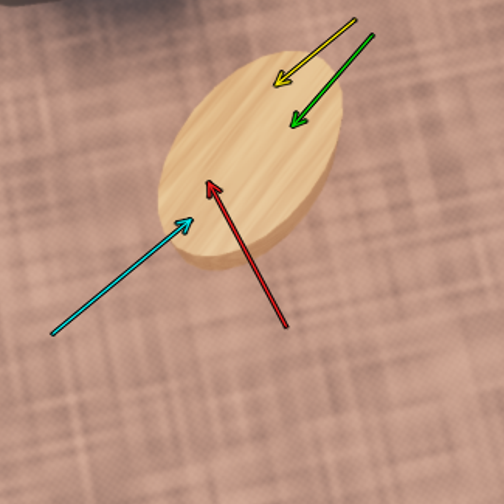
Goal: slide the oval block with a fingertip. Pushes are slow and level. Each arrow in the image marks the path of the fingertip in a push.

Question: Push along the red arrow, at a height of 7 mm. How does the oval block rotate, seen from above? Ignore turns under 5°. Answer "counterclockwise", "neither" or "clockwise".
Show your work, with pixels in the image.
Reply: The push goes from [286, 326] to [208, 183].
In the image, it goes mostly up.
The center of mass is at [252, 164]. Projected to the push's height, it's at [253, 170].
The push's line passes left of the center of mass.
Pushing up, left of the center of mass, turns it clockwise.
Answer: clockwise
